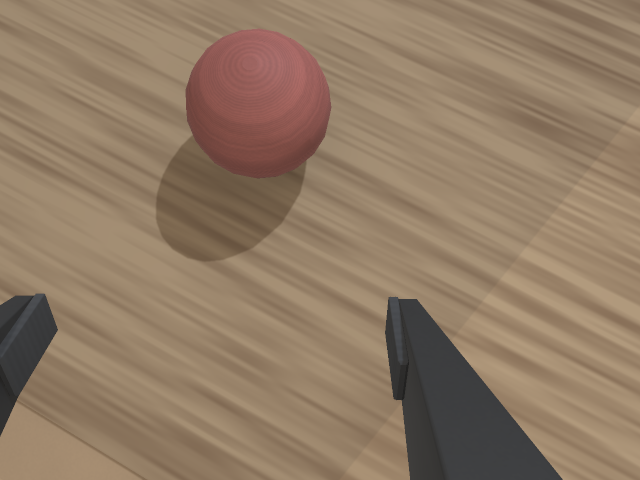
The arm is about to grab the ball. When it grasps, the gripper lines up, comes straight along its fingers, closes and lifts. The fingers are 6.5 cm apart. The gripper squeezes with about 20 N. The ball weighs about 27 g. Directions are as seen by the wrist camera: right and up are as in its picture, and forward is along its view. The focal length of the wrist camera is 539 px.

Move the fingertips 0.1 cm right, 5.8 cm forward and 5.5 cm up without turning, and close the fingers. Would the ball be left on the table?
No.
